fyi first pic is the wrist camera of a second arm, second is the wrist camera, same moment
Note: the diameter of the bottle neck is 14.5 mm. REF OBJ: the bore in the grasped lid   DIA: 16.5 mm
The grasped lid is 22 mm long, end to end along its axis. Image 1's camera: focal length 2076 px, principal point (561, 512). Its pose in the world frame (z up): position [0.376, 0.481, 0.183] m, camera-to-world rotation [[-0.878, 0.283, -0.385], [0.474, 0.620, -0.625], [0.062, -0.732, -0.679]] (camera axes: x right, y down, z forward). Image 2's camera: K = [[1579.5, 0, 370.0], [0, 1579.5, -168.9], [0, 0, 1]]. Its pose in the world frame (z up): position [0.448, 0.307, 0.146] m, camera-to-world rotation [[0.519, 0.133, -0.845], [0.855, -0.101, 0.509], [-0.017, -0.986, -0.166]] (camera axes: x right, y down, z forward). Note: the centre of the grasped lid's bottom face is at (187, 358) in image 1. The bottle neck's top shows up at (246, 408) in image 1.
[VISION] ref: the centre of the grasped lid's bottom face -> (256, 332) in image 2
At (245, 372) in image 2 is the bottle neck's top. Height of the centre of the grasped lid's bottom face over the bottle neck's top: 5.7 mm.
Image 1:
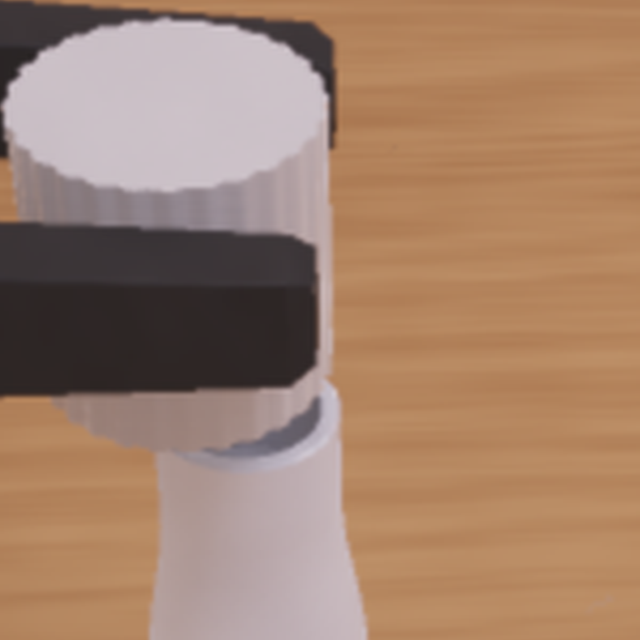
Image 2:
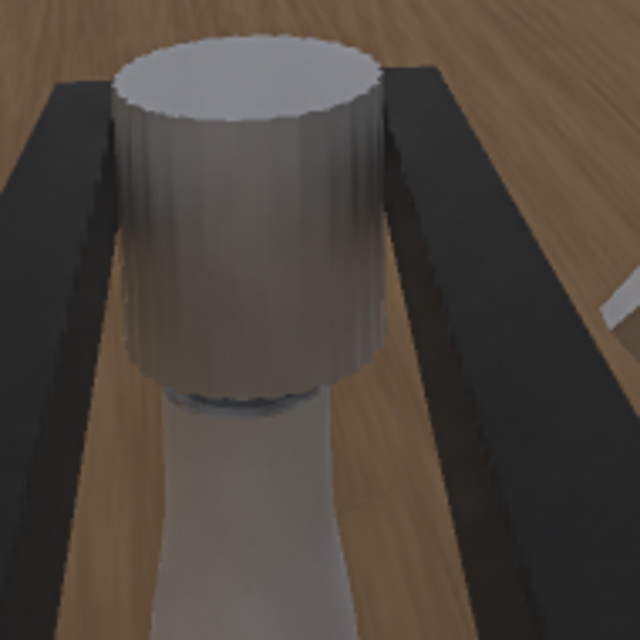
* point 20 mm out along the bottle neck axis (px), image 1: (234, 193)
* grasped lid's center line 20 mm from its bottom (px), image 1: (169, 131)
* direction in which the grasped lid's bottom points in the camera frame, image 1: [-0.06, 0.73, 0.68]
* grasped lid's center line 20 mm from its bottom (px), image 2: (248, 102)
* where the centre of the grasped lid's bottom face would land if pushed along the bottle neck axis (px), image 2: (258, 396)
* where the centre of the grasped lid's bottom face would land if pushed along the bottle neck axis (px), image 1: (191, 415)
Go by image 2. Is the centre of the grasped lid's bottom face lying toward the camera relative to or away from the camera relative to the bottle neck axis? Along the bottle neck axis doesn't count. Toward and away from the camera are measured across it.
toward
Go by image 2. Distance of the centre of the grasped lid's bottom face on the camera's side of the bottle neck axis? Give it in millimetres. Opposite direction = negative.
4.1
